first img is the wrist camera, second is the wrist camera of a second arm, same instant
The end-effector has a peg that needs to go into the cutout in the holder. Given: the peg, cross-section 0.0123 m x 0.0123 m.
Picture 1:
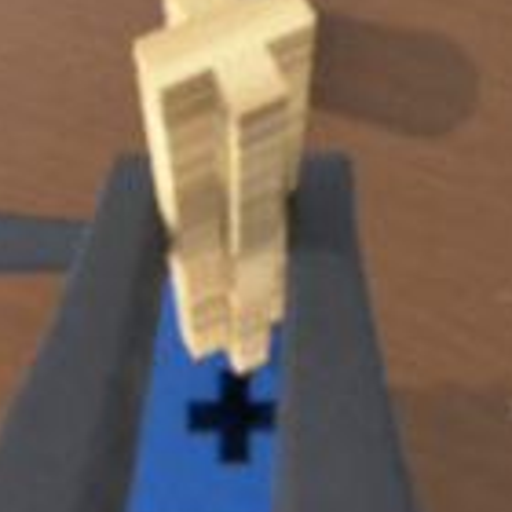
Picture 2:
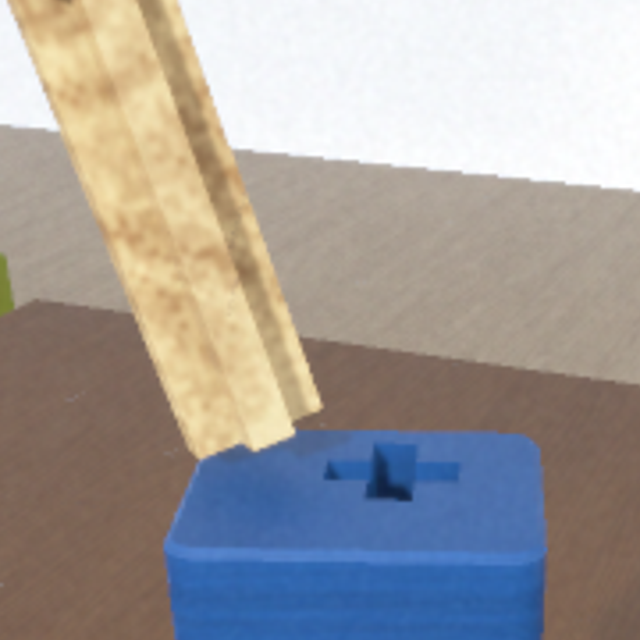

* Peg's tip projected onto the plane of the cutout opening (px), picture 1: (234, 322)
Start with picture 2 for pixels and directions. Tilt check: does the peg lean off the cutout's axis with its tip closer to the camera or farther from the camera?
Closer
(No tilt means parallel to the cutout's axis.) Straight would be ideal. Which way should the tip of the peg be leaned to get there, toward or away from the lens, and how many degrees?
Away from the lens, 6.1°
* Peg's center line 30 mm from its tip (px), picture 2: (128, 94)
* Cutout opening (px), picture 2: (392, 470)
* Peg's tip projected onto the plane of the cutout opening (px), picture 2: (259, 467)
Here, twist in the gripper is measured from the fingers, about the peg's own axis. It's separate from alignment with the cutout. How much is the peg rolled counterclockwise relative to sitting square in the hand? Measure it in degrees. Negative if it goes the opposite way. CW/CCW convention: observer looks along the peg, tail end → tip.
26.8
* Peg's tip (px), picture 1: (232, 324)
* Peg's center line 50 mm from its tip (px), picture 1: (229, 207)
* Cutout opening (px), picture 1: (233, 417)
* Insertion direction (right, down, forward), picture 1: [0.01, 0.03, 1.00]
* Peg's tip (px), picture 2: (256, 429)
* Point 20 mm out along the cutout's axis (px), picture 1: (221, 438)
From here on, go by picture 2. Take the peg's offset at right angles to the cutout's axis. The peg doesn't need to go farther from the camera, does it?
No, it doesn't.
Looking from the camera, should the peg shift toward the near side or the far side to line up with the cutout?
Near side
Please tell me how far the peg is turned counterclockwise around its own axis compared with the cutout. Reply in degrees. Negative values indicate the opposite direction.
26.2
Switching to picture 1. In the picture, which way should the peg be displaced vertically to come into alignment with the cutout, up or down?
Down
